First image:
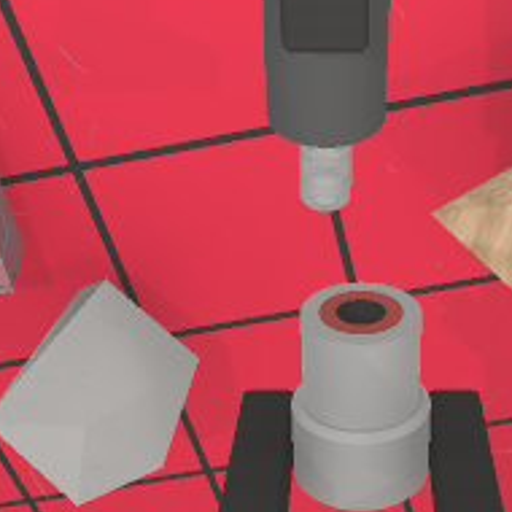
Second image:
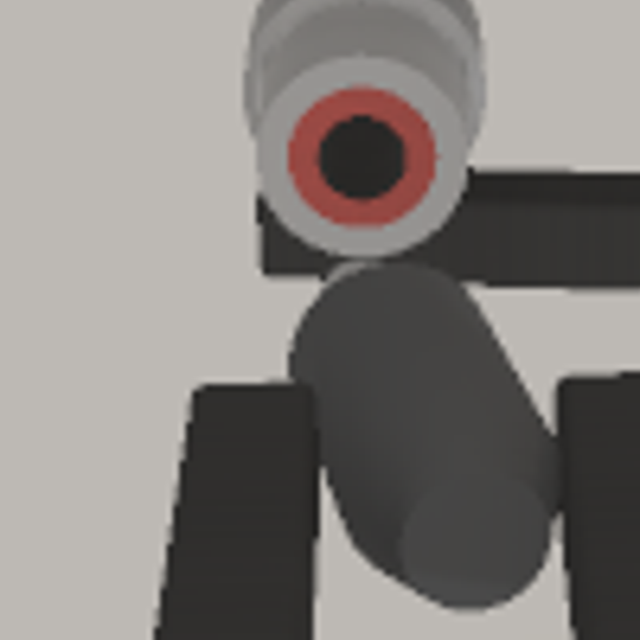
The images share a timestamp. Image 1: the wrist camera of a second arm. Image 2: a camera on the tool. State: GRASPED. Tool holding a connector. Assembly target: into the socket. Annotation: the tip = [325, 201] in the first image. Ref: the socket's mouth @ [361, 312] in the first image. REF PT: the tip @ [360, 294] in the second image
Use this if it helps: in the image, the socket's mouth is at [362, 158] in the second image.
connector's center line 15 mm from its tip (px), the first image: [326, 79]
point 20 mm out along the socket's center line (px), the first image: [361, 151]
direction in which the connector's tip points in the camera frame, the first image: [-0.02, 0.69, 0.73]
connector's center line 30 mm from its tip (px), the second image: [453, 493]
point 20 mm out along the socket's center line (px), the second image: [358, 272]
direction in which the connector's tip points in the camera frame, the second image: [-0.18, -0.42, 0.89]
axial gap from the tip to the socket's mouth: 14.0 mm
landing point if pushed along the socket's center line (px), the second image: [362, 213]
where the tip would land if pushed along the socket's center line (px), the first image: [327, 311]

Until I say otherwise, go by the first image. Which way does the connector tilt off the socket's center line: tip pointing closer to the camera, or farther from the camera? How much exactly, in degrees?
farther, 10°

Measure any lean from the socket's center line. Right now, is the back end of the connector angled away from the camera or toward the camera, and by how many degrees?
Toward the camera, 10 degrees

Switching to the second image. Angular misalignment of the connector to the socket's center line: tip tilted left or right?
left
